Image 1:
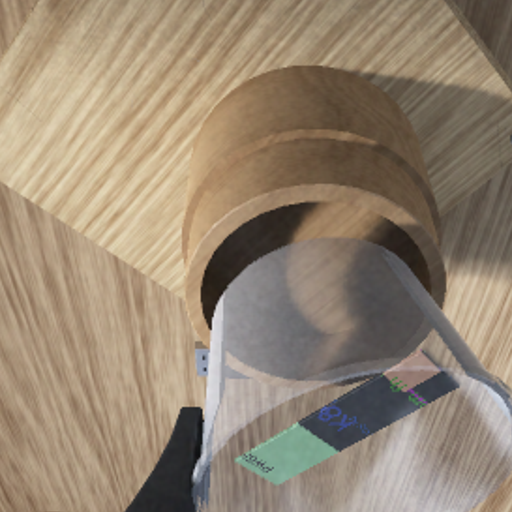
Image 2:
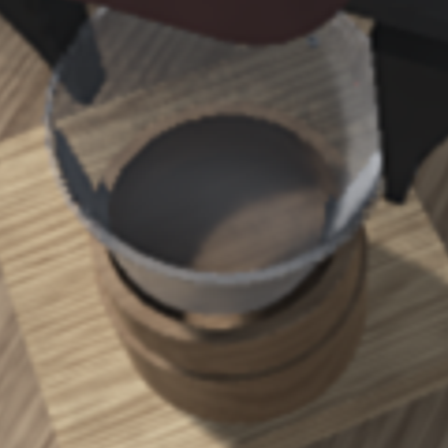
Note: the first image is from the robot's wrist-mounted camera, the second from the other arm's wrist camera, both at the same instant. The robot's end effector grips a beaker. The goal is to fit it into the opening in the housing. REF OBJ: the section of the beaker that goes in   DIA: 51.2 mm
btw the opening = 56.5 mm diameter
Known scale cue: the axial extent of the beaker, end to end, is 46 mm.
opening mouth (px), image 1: (316, 303)
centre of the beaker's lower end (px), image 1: (317, 325)
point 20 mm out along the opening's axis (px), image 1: (321, 361)
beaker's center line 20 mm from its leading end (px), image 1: (335, 387)
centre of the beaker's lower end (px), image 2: (216, 208)
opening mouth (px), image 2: (222, 215)
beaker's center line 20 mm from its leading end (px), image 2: (218, 171)
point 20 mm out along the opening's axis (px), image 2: (213, 172)
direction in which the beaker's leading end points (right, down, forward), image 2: [-0.09, 0.47, 0.88]
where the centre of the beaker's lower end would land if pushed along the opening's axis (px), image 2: (219, 221)
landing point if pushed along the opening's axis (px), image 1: (316, 308)
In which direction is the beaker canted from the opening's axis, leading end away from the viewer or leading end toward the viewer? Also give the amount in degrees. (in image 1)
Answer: 2° toward
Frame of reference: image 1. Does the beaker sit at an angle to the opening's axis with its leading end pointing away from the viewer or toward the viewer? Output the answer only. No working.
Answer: toward
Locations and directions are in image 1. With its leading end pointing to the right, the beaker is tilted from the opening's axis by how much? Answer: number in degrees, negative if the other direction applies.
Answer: -8
